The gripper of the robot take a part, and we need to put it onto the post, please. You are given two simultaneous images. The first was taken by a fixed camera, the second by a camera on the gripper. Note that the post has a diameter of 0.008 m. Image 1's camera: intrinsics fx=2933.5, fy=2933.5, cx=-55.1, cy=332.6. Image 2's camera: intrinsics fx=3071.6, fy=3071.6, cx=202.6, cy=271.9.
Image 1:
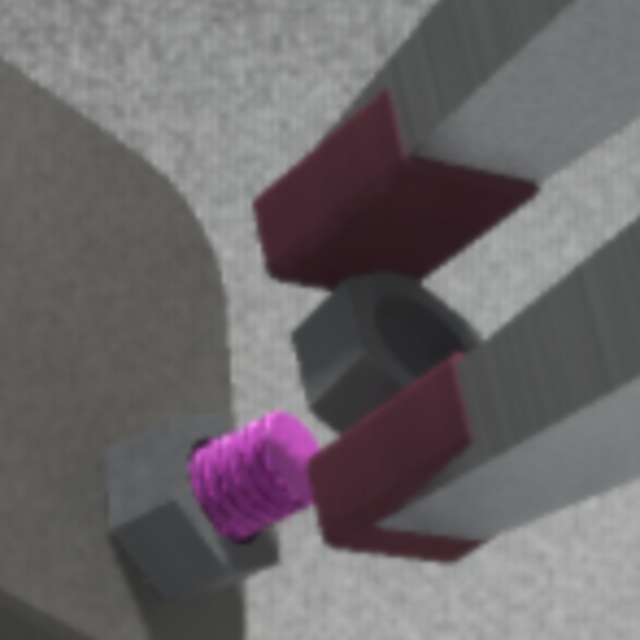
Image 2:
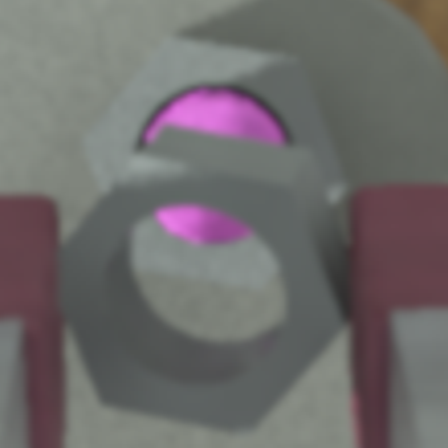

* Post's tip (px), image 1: (298, 456)
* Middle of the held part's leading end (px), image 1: (365, 398)
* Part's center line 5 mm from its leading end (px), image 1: (407, 357)
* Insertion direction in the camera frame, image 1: [-0.72, 0.40, 0.56]
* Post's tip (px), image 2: (215, 170)
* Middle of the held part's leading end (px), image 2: (219, 256)
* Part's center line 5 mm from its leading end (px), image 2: (200, 286)
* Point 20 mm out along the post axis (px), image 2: (218, 193)
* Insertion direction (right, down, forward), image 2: [0.00, -0.08, 1.00]
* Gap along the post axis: 9.1 mm
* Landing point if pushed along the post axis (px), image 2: (217, 242)
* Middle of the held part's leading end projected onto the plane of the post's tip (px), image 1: (268, 445)
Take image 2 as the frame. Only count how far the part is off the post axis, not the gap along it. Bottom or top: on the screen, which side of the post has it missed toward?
bottom
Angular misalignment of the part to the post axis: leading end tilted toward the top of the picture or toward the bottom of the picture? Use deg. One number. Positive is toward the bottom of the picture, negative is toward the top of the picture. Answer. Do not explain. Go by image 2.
-12.3
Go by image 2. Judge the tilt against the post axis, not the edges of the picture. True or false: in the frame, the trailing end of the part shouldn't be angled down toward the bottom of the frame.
True
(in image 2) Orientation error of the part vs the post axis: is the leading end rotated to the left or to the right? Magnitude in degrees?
Right, 10.8 degrees
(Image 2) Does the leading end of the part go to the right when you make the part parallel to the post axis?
No
